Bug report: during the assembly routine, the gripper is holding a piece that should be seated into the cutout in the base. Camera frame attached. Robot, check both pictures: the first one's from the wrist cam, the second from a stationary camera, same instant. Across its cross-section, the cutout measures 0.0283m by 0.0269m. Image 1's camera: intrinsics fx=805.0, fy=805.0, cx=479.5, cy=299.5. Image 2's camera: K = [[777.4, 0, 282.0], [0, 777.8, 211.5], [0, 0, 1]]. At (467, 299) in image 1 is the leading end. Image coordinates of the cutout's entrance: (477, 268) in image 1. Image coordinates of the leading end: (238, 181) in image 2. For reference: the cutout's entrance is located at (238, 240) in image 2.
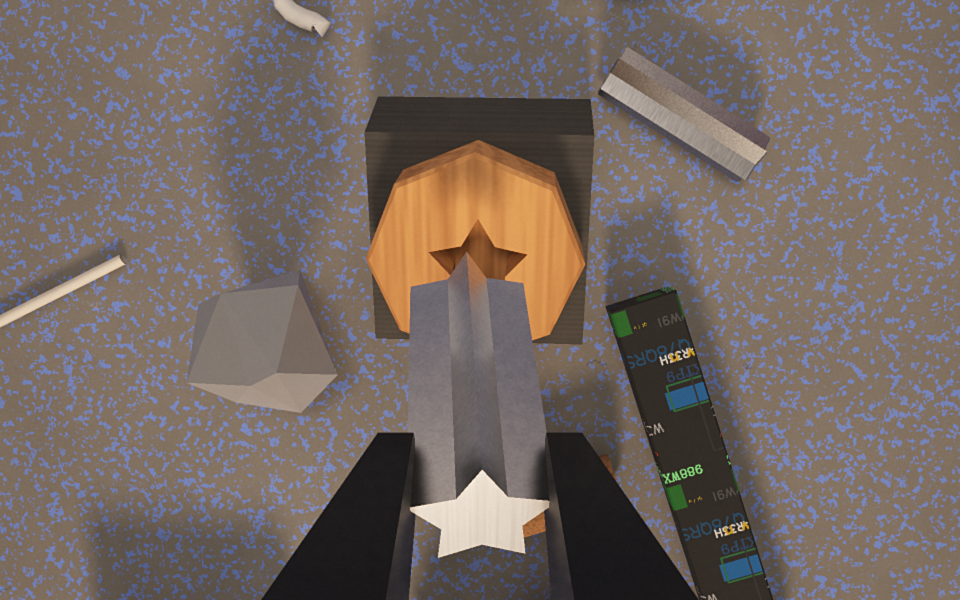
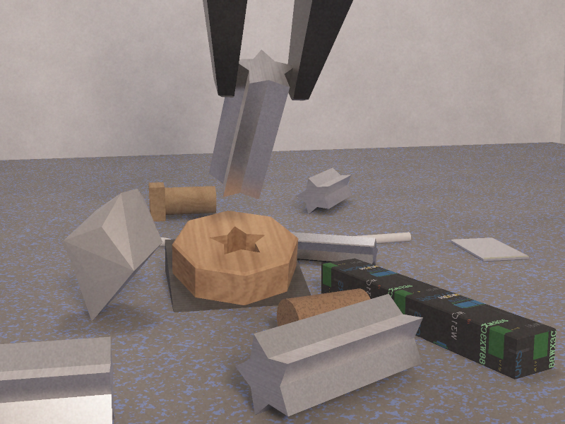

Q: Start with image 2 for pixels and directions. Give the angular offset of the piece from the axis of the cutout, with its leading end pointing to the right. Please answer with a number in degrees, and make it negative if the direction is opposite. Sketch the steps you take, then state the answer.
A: Leading end at (238, 181)
50 mm back along its center line: (258, 97)
If it were straight, that would be at (241, 81)
The difference has a component of 18.0 px to the right
At about 2.26 px/mm, that's 18.0 / 2.26 = 8.0 mm
Its tail end leans asin(8.0 / 50) = 9° that way, so its leading end points to the left
So: -9
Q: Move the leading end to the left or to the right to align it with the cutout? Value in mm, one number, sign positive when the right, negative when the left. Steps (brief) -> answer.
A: Leading end at (238, 181), cutout at (238, 240)
Gap along the axis ≈ 31.1 mm
Pushed straight in, it lands at (236, 237)
Its miss has a component of 2.3 px to the left
Scale that way ≈ 2.02 px/mm
Offset = 2.3 / 2.02 = 1.1 mm
So: 1.1
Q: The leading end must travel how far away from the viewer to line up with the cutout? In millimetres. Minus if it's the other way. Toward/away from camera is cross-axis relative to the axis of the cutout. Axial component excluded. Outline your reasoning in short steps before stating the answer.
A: Image 2: leading end at (238, 181), cutout at (238, 240)
Image 1: leading end at (467, 299), cutout at (477, 268)
Let g be the gap along the axis, d the offset away from image 2's camera, and s the offset to the right in image 2
s ≈ -1.1 mm
In image 2 it looks 28.5 mm out along the axis: 0.86 g + 0.51 d = 28.5
In image 1 it looks 7.9 mm out along the axis: 0.36 g - 0.93 d - 0.02 s = 7.9
Solving: g = 31.0 mm, d = 3.5 mm
So: -3.5
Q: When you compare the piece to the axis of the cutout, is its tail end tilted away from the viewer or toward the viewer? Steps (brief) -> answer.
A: If it were straight, the piece would be seen about 64° from end-on
It's seen about 49° from end-on
Its tail end leans 64 - 49 = 15° toward the viewer, so its leading end points away from the viewer
So: toward
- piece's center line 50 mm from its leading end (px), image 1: (477, 456)
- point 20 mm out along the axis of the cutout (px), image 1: (472, 295)
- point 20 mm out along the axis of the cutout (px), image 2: (239, 205)
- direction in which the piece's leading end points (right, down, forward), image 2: [-0.22, 0.71, 0.67]
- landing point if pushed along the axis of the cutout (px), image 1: (475, 256)
